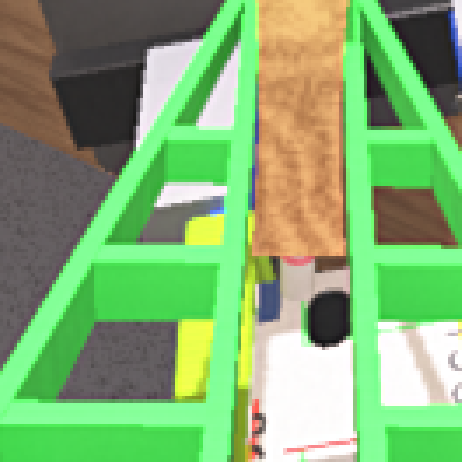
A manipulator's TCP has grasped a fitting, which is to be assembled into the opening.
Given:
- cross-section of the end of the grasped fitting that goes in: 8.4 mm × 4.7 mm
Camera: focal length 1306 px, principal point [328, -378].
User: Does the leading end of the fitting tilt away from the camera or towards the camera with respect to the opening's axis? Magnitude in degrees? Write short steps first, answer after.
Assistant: If it were straight, the fitting would be seen about 49° from end-on
It's seen about 47° from end-on
Its back end leans 49 - 47 = 2° towards the camera, so its leading end points away from the camera
Answer: away, 2 degrees
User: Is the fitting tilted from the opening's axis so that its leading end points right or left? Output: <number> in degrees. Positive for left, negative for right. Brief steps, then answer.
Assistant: Leading end at [297, 278]
30 mm back along its center line: [300, 83]
If it were straight, that would be at [249, 86]
The difference has a component of 50.4 px right
At about 7.98 px/mm, that's 50.4 / 7.98 = 6.3 mm
Its back end leans asin(6.3 / 30) = 12° that way, so its leading end points left
Answer: 12
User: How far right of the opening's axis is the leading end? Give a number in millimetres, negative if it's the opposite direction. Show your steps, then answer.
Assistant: Leading end at [297, 278], opening at [329, 317]
Gap along the axis ≈ 3.8 mm
Pushed straight in, it lands at [303, 301]
Its miss has a component of 21.9 px left
Scale that way ≈ 7.65 px/mm
Offset = 21.9 / 7.65 = 2.9 mm
Answer: -2.9
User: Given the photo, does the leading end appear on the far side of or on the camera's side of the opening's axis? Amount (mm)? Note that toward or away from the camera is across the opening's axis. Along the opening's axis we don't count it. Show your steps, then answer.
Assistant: Leading end at [297, 278], opening at [329, 317]
Gap along the axis ≈ 3.8 mm
Pushed straight in, it lands at [303, 301]
Its miss has a component of 23.7 px away from the camera
Scale that way ≈ 5.74 px/mm
Offset = 23.7 / 5.74 = 4.1 mm
Answer: far side, 4.1 mm
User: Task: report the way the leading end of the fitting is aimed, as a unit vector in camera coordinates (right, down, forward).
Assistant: [-0.02, 0.96, 0.28]
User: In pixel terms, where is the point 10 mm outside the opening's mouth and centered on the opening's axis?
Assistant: [314, 255]
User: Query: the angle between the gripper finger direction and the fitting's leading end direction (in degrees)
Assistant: 90 degrees
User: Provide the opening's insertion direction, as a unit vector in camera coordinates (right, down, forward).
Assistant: [0.20, 0.94, 0.27]
